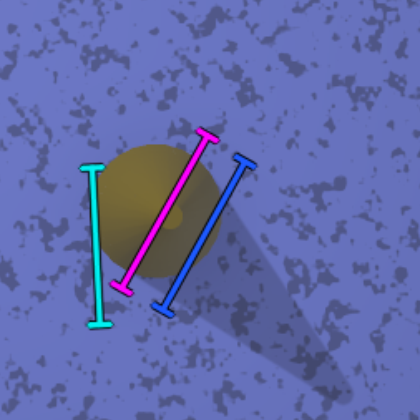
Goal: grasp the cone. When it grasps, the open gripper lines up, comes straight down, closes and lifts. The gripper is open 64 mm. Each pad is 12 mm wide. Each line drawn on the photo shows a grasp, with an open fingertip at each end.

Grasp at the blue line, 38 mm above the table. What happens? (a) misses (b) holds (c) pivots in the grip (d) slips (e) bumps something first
d
